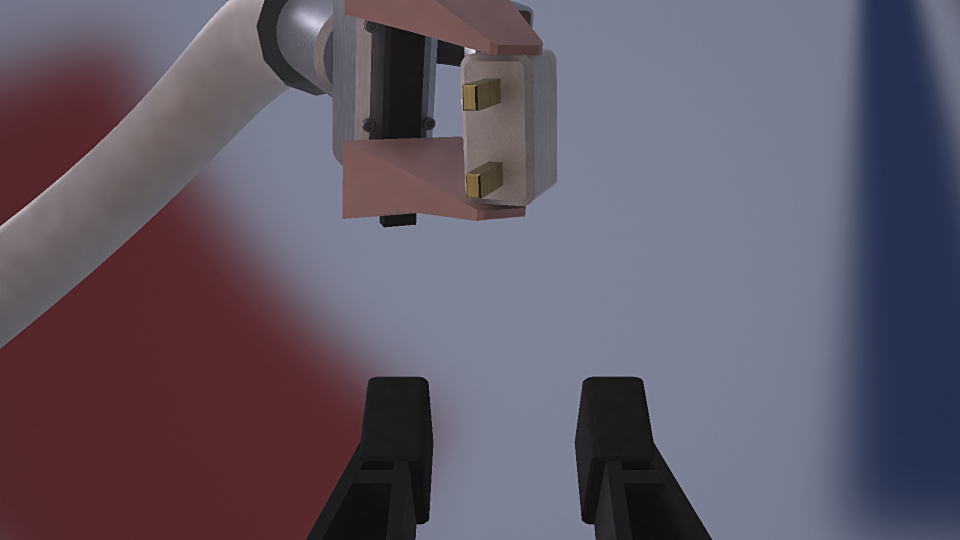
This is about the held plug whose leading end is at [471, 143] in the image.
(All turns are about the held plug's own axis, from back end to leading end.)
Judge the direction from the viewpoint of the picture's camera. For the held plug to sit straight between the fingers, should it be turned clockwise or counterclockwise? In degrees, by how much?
Clockwise, 7.5 degrees

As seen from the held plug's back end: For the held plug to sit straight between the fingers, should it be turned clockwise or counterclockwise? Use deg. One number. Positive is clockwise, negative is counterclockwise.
-7.5

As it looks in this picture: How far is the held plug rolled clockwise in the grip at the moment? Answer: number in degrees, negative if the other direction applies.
-7.5

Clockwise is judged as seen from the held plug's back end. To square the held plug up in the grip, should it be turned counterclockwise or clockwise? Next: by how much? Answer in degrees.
Counterclockwise, 7.5 degrees
